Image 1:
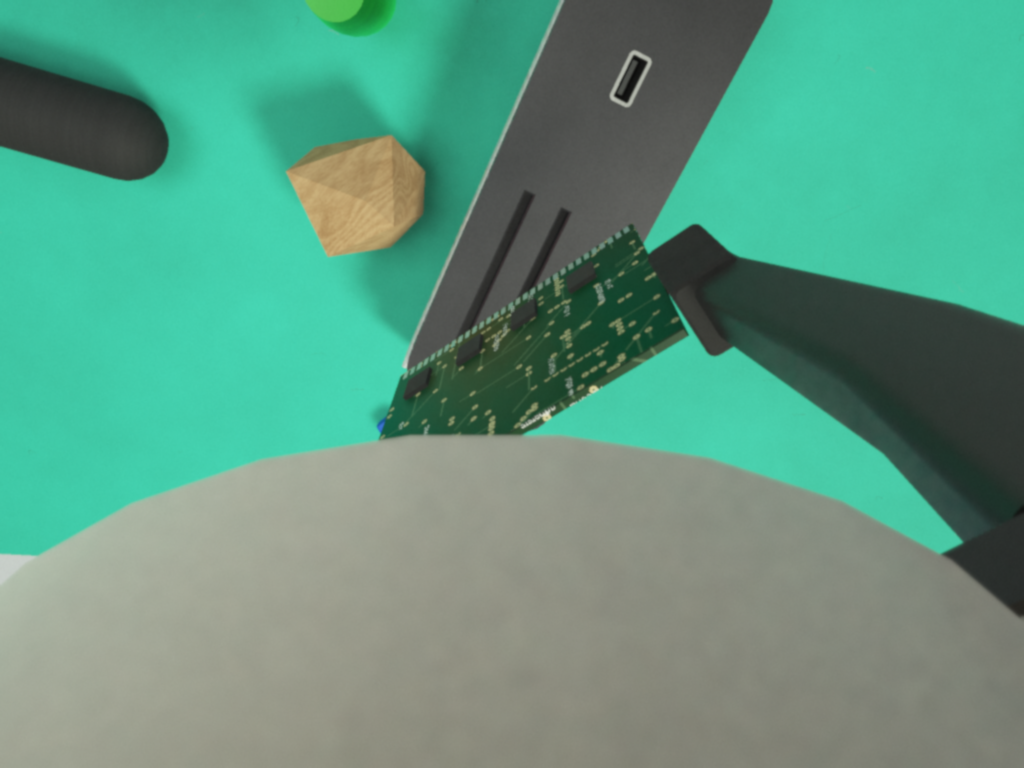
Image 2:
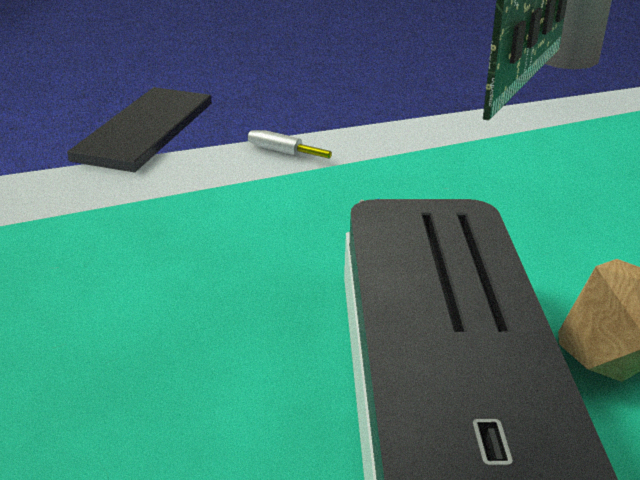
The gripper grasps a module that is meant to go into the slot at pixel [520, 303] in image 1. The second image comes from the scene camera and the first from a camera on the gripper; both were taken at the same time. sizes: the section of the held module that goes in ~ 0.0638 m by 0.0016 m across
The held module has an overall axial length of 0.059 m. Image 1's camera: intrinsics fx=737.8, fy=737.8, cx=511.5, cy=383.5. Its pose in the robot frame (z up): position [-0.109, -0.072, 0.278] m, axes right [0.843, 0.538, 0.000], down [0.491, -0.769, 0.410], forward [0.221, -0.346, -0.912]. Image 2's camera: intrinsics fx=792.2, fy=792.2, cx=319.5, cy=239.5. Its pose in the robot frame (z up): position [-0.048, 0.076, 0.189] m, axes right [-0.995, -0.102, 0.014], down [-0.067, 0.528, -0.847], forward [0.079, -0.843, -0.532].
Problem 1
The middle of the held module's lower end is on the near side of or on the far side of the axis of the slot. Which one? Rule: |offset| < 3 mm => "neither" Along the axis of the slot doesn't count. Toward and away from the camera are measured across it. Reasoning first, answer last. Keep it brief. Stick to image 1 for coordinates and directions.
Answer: Image 1: leading end at [512, 305], slot at [520, 303]
Image 2: leading end at [525, 80], slot at [441, 265]
Let g be the gap along the axis, d the offset away from image 1's camera, and s the offset to the right in image 1
s ≈ -2.2 mm
In image 1 it looks 0.4 mm out along the axis: 0.31 g + 0.95 d + 0.01 s = 0.4
In image 2 it looks 48.0 mm out along the axis: 0.84 g + 0.43 d - 0.35 s = 48.0
Solving: g = 67.2 mm, d = -21.5 mm
So: Near side
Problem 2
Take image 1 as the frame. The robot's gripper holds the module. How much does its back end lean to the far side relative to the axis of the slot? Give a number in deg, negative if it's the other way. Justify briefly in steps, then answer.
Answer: If it were straight, the module would be seen about 18° from end-on
It's seen about 21° from end-on
Its back end leans 21 - 18 = 3° to the far side, so its leading end points to the near side
So: 3
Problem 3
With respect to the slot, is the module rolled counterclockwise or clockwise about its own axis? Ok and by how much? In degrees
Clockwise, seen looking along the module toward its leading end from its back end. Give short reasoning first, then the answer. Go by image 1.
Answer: Across its leading end, its midline runs from [406, 375] to [629, 228]
Matched to the slot, that would run from [459, 413] to [574, 180]
So it's rolled about 30° clockwise
So: 30° clockwise
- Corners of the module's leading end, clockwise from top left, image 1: [404, 372], [627, 225], [631, 231], [408, 377]
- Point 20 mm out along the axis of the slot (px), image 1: [521, 324]
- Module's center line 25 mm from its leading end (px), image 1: [510, 351]
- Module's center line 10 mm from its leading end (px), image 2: [531, 40]
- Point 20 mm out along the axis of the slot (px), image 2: [447, 210]
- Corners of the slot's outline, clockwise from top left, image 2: [422, 213], [430, 213], [464, 330], [455, 330]
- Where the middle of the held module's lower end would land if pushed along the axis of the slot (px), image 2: [490, 300]
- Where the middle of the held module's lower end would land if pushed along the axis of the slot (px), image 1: [512, 237]
